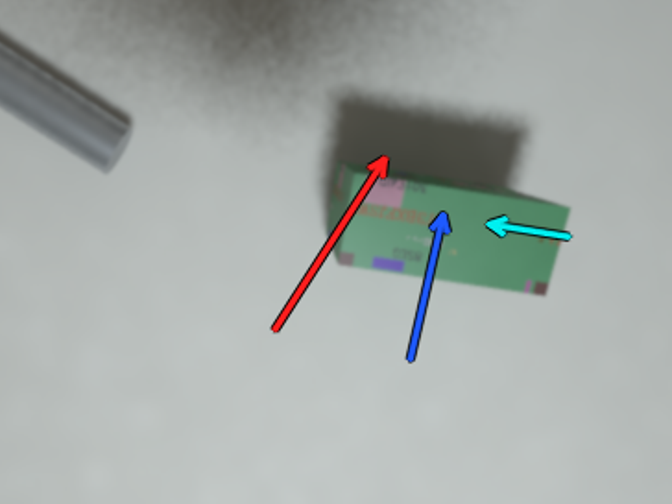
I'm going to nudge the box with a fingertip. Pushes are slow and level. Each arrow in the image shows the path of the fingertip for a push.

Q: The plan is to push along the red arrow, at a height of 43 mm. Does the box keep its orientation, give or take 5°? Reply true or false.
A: false
